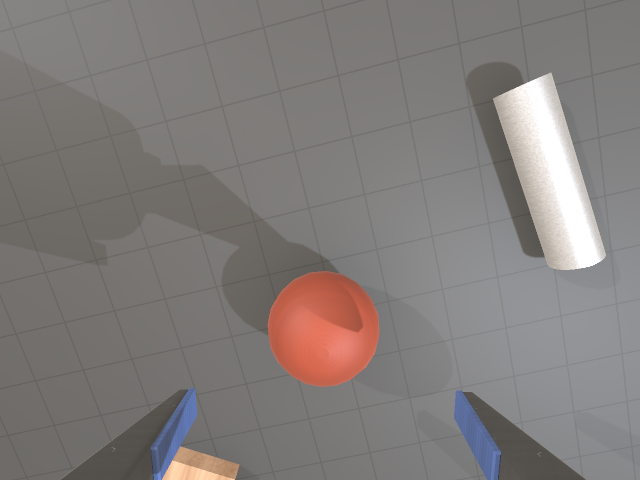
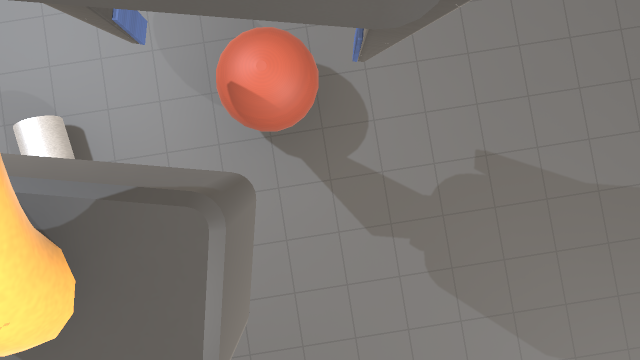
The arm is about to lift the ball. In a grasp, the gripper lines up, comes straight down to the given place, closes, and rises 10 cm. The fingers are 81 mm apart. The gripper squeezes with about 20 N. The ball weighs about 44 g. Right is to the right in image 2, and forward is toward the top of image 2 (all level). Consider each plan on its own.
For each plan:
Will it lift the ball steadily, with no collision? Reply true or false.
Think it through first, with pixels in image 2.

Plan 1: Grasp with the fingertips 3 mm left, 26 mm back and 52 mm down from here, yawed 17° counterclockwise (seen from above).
Open fingertips: (180, 145) and (338, 112)
Their height above the table: 30 mm
Way in: clear.
The fingers overlap it by 13 mm from their tips.
They only catch its edge, so the first finger pushes it aside.
Answer: false

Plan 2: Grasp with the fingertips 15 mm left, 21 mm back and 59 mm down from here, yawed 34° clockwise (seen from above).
Open fingertips: (177, 72) and (298, 170)
Their height above the table: 22 mm
Way in: clear.
The fingers overlap it by 19 mm from their tips.
They only catch its edge, so the first finger pushes it aside.
Answer: false

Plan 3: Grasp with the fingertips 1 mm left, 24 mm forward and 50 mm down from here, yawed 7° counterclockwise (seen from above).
Open fingertips: (183, 33) and (344, 25)
Their height above the table: 31 mm
Way in: clear.
The fingers overlap it by 11 mm from their tips.
They meet a corner or a slope.
That's too steep for friction to hold.
Answer: false
